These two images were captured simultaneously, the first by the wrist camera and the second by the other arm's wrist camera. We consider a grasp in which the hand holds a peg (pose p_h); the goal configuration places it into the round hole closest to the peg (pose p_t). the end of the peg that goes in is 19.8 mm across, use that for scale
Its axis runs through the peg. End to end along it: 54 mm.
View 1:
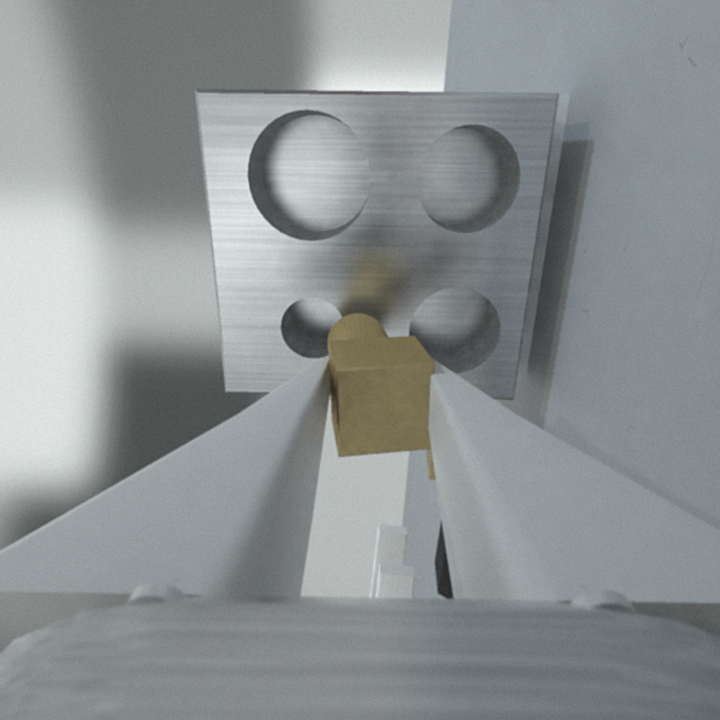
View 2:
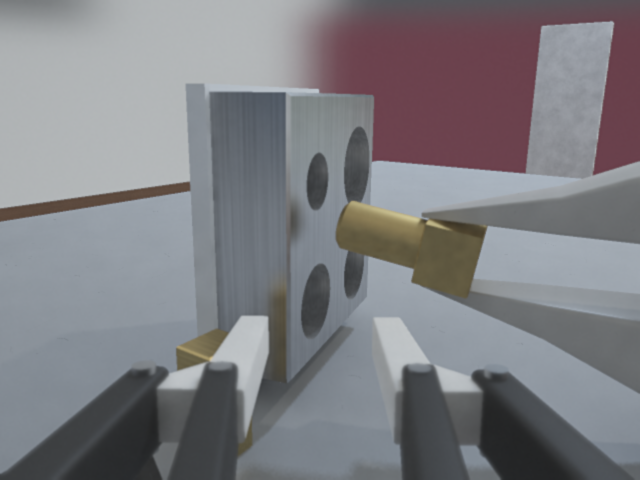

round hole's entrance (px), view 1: (312, 328)
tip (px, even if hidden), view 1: (356, 339)
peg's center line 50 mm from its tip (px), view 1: (382, 404)
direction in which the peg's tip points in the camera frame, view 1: [-0.14, -0.35, 0.93]
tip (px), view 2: (342, 223)
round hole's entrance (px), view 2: (317, 181)
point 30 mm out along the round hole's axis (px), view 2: (390, 187)
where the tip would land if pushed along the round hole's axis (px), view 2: (317, 221)
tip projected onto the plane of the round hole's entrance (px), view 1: (357, 329)

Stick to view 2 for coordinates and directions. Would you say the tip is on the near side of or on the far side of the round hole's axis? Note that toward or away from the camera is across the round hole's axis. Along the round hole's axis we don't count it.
far side

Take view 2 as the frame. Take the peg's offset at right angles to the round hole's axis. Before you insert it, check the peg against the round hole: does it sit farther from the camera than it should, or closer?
Farther

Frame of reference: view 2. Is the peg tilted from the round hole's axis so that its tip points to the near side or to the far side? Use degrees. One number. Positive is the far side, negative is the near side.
-4

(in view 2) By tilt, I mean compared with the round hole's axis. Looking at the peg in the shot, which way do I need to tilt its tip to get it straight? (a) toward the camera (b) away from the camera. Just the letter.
b

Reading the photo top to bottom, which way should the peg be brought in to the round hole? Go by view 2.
Toward the top

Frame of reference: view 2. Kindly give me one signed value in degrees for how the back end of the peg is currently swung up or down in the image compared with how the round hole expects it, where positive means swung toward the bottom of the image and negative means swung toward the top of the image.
+9°

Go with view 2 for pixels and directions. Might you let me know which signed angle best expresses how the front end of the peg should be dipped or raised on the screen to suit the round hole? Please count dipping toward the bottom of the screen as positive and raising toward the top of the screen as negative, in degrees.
+9°

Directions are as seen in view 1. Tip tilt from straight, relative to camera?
4° away from the camera.
